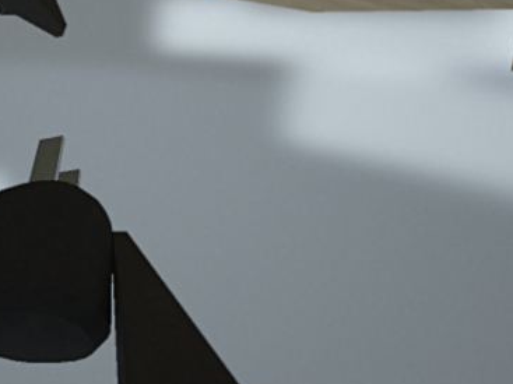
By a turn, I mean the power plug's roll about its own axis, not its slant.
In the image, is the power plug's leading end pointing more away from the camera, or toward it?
away

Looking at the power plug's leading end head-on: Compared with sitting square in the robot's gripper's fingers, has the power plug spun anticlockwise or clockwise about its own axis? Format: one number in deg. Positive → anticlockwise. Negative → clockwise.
-19

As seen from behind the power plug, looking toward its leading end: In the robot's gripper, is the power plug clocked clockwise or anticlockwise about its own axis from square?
anticlockwise
